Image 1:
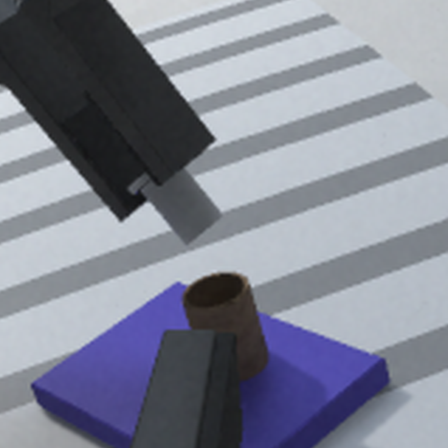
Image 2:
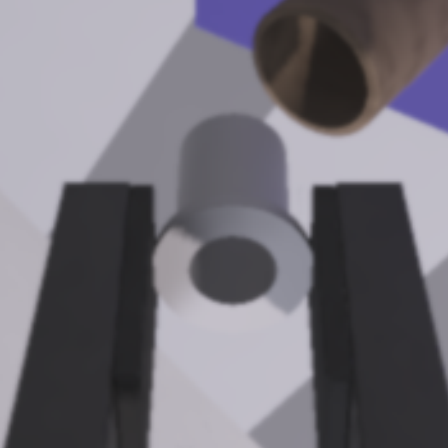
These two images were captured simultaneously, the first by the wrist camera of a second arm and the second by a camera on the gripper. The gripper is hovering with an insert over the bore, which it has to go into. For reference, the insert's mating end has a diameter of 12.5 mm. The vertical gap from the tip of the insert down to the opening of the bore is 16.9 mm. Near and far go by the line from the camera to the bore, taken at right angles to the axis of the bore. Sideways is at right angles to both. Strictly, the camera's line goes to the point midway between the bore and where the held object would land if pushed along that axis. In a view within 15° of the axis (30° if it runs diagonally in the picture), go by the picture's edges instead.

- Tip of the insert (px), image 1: (204, 230)
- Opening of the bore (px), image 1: (215, 290)
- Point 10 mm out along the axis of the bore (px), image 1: (205, 257)
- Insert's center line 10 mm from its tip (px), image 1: (180, 200)
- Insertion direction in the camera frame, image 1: [0.18, 0.82, 0.55]
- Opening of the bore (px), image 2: (312, 73)
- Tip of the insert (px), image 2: (233, 158)
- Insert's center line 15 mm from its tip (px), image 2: (233, 237)
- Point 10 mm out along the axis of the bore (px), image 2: (266, 113)
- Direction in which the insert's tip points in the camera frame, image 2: [0.00, -0.57, 0.82]
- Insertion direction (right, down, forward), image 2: [0.57, -0.52, 0.64]
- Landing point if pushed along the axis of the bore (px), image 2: (311, 87)
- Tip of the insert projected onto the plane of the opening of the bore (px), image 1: (220, 285)
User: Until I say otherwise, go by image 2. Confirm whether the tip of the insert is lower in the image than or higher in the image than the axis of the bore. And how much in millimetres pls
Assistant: 1.2 mm lower
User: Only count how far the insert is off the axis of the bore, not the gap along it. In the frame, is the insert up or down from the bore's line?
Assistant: It's down from the line in the frame.
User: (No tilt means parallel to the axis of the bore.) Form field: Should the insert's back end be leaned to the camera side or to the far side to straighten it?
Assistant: The back end should be leaned 26° to the far side.
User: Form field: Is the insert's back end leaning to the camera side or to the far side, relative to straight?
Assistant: The back end leans 26° to the camera side.
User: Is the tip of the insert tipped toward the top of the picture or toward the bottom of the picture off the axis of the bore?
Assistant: Up
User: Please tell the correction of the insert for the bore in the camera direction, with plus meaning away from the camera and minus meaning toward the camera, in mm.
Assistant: -1.7 mm
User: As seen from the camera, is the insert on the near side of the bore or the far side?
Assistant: far
